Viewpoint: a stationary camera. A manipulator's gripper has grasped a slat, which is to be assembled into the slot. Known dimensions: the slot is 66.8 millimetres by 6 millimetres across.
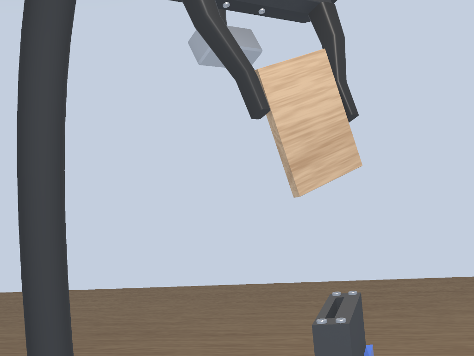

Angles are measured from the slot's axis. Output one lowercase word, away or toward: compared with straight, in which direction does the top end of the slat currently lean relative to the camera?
toward

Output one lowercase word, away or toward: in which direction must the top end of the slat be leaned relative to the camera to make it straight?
away

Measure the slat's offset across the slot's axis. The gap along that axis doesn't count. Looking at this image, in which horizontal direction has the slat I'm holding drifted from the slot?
To the right.

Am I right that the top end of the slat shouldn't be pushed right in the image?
No

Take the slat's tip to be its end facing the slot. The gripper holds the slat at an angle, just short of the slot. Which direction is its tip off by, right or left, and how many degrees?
Right, 12.6 degrees
